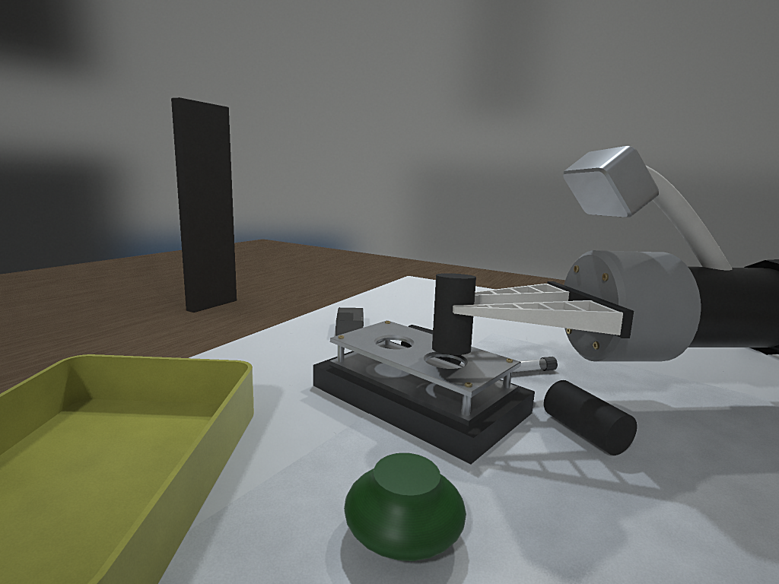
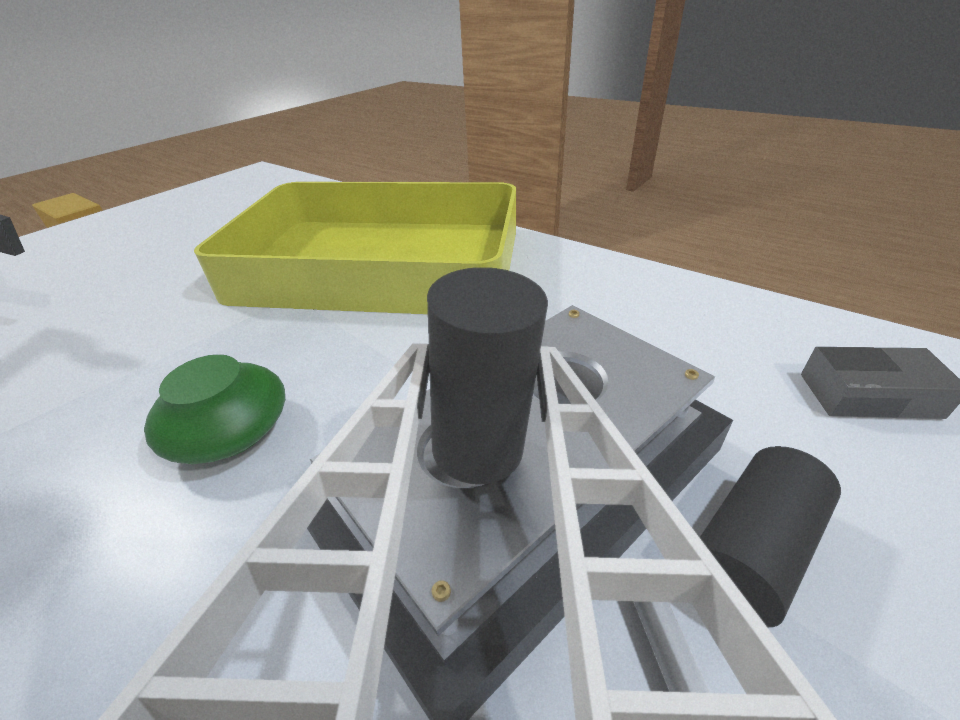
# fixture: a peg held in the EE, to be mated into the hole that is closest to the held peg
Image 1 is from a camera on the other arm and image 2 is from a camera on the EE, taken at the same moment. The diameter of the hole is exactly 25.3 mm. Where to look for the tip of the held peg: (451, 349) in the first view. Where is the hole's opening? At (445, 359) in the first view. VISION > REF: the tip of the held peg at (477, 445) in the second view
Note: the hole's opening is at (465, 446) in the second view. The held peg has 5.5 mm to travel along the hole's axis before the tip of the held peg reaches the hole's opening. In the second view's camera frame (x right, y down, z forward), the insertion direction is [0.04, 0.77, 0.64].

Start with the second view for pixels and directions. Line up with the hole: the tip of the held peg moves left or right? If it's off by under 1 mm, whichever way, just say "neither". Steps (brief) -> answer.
Bottom at (477, 445), hole at (465, 446)
Gap along the axis ≈ 5.5 mm
Pushed straight in, it lands at (478, 458)
Its miss has a component of 11.9 px right
Scale that way ≈ 3.51 px/mm
Offset = 11.9 / 3.51 = 3.4 mm
Answer: Left
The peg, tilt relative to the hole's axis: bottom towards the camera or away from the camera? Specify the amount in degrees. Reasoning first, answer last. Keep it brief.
Bottom at (477, 445)
30 mm back along its center line: (483, 362)
If it were straight, that would be at (471, 361)
The difference has a component of 1.3 px towards the camera
At about 2.76 px/mm, that's 1.3 / 2.76 = 0.5 mm
Its upper end leans asin(0.5 / 30) = 1° that way, so its bottom points away from the camera
Answer: Away, 1°
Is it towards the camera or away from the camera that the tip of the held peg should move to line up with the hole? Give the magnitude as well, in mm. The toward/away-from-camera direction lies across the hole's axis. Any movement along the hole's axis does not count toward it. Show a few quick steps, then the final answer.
The second view: bottom at (477, 445), hole at (465, 446)
The first view: bottom at (451, 349), hole at (445, 359)
Let g be the gap along the axis, d the offset away from the second view's camera, and s the offset to the right in the second view
s ≈ 3.4 mm
In the second view it looks 0.0 mm out along the axis: 0.64 g + 0.77 d - 0.01 s = 0.0
In the first view it looks 6.9 mm out along the axis: 0.93 g - 0.13 d + 0.35 s = 6.9
Solving: g = 5.5 mm, d = -4.5 mm
Answer: Away, 4.5 mm
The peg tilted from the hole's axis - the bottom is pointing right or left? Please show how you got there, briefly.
Bottom at (477, 445)
30 mm back along its center line: (483, 362)
If it were straight, that would be at (471, 361)
The difference has a component of 11.2 px right
At about 4.3 px/mm, that's 11.2 / 4.3 = 2.6 mm
Its upper end leans asin(2.6 / 30) = 5° that way, so its bottom points left
Answer: Left
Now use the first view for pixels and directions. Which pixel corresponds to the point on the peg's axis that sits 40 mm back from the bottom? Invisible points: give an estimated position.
(455, 288)
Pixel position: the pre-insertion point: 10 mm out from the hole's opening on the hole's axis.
(446, 344)
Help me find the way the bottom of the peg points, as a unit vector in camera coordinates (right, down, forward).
[-0.04, 0.99, 0.16]
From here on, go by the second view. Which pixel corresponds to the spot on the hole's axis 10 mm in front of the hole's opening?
(463, 423)
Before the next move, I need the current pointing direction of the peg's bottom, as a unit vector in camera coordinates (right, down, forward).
[-0.05, 0.76, 0.64]
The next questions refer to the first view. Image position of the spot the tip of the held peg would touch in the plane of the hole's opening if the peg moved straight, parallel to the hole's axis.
(450, 357)
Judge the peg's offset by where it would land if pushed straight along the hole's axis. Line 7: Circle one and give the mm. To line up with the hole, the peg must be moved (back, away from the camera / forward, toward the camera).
Forward, toward the camera, 4.8 mm
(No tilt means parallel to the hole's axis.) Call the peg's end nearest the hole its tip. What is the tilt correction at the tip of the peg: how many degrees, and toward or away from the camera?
5° away from the camera
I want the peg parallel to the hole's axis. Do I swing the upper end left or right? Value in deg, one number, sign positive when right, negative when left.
1
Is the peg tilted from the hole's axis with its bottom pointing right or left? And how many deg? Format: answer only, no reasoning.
Right, 1°
